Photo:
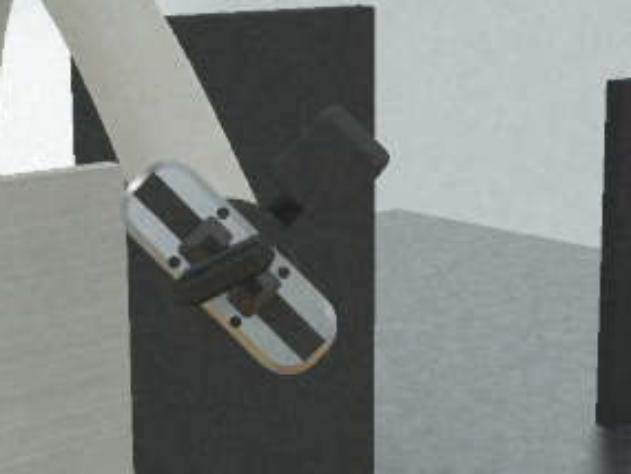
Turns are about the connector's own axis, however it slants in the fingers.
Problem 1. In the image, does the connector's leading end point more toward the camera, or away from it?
Toward
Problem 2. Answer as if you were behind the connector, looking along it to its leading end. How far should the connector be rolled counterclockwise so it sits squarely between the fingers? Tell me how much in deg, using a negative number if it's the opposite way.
-18
